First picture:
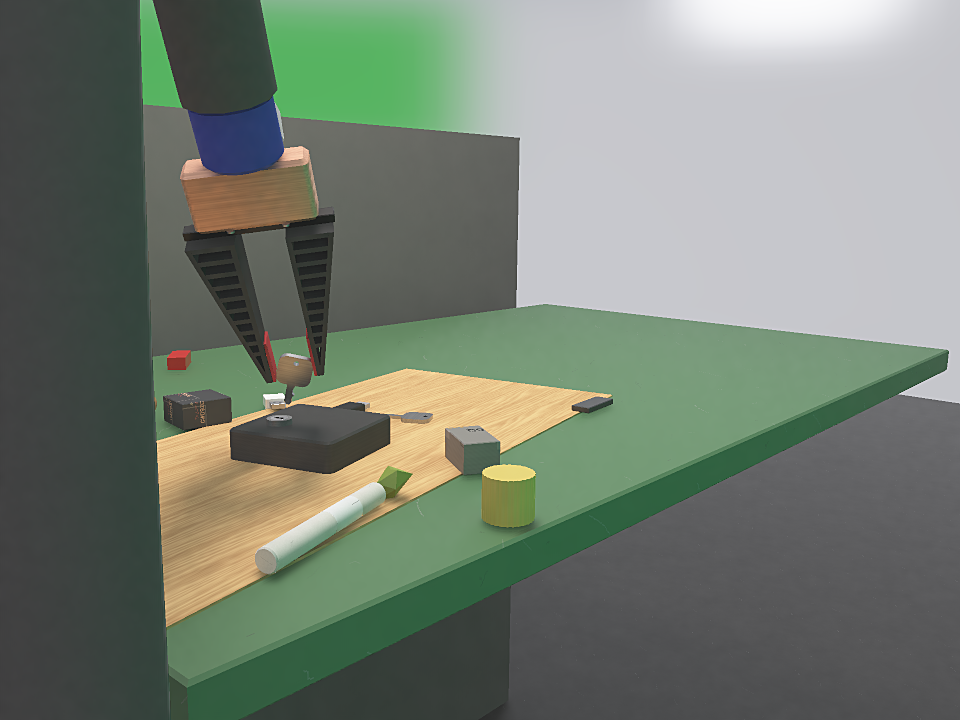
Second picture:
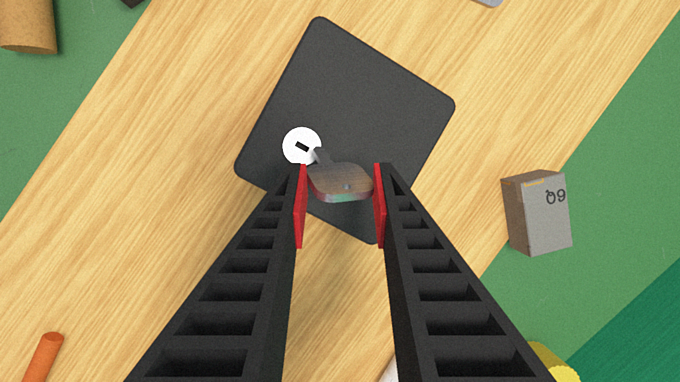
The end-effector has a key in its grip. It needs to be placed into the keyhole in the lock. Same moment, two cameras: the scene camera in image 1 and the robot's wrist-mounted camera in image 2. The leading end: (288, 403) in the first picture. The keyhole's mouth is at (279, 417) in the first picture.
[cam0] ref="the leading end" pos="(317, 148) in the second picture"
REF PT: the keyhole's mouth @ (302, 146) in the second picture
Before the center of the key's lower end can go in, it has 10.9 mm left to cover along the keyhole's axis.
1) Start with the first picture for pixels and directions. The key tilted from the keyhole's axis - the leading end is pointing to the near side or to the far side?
far side
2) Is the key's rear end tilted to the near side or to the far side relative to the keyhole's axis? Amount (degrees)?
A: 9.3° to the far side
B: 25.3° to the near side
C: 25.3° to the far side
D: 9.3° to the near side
B
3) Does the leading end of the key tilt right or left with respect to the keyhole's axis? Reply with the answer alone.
left
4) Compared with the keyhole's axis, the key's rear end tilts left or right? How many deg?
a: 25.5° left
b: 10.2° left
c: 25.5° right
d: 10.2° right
d
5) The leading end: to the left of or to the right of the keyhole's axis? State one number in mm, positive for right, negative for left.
+6.5
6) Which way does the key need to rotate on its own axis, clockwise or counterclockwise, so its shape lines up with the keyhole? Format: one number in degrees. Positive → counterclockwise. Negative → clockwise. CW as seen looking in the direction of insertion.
-29.0
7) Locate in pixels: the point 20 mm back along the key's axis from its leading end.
(292, 381)
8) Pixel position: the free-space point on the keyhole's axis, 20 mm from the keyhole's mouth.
(278, 391)
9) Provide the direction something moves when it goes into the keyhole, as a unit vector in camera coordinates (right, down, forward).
[-0.01, 0.98, 0.18]
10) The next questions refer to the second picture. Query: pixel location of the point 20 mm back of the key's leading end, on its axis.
(331, 168)
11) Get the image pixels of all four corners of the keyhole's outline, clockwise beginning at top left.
(297, 139), (310, 147), (307, 153), (293, 146)
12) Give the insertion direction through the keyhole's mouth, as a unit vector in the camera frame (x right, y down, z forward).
[-0.14, -0.15, 0.98]
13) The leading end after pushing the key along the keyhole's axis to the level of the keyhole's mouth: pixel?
(315, 147)
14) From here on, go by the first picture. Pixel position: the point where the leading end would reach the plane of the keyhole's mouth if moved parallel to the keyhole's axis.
(288, 417)
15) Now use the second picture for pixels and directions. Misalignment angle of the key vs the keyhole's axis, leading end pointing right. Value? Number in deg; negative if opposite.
-12.8
